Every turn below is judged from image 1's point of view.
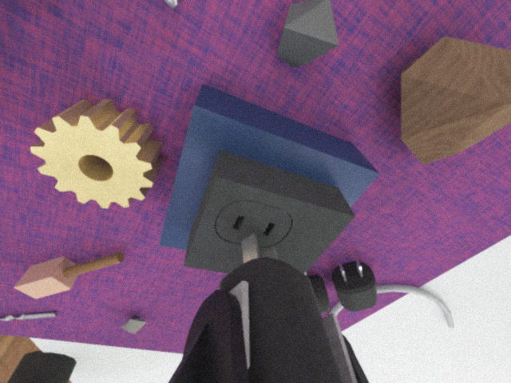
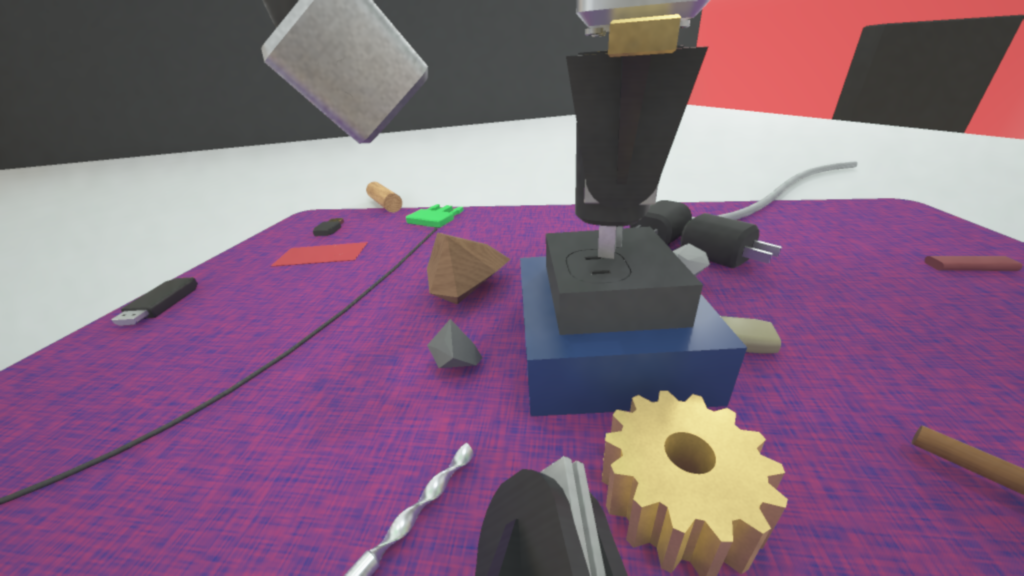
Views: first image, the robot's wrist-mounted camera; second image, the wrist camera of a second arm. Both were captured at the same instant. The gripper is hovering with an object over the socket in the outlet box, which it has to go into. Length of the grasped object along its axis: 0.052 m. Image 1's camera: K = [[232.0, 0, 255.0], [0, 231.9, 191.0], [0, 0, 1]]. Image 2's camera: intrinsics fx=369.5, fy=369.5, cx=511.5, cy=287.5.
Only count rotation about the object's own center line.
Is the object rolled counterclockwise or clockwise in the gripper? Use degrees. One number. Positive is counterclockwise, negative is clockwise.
-13
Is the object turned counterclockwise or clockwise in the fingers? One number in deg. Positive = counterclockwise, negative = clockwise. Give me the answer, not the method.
-13
